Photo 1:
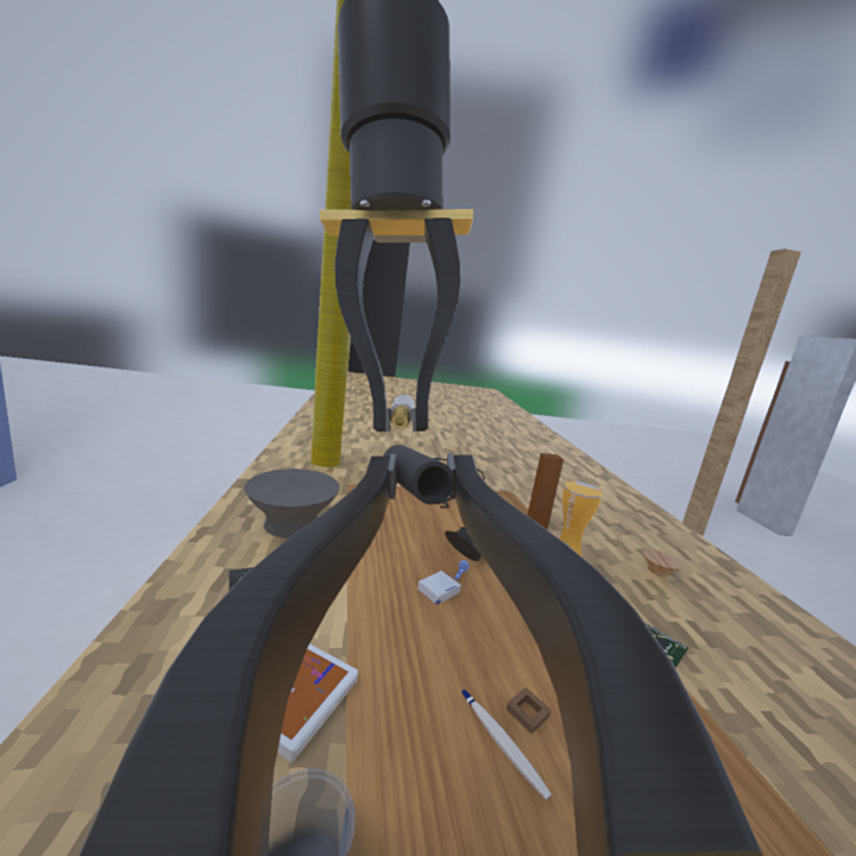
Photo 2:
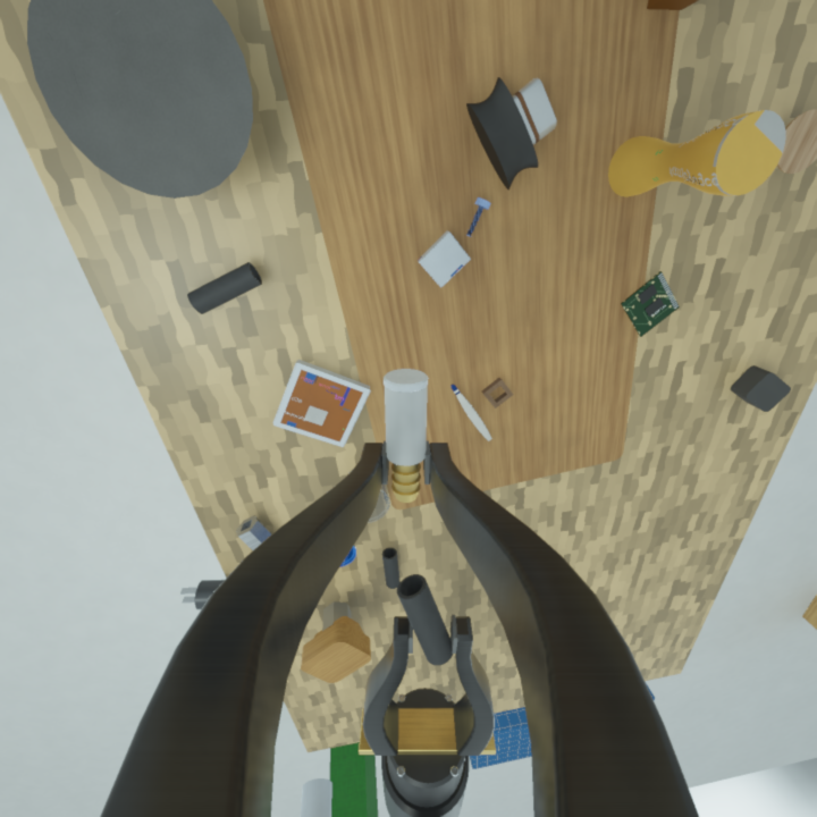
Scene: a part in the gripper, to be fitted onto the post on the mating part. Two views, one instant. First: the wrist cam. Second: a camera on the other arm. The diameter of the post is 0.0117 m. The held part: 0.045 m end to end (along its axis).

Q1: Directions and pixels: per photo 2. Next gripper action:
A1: Swing the part's tail end 19.5 deg left and 7.9 deg to the far side, pivoting on its leading end. Shift the part 2 mm left and 5 mm to the near side. Then guide it straight on.
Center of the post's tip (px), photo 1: (399, 421)
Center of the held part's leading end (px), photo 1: (398, 461)
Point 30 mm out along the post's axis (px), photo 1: (396, 433)
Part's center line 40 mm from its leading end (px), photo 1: (428, 479)
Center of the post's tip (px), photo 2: (406, 495)
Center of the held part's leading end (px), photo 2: (411, 585)
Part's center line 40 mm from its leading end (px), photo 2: (436, 644)
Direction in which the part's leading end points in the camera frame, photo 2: [-0.33, -0.89, -0.30]
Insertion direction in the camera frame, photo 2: [0.00, -0.89, -0.45]
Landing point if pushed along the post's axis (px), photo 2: (411, 486)
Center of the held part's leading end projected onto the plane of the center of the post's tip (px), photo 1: (404, 429)
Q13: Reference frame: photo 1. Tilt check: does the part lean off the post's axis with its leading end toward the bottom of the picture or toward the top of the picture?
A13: Down
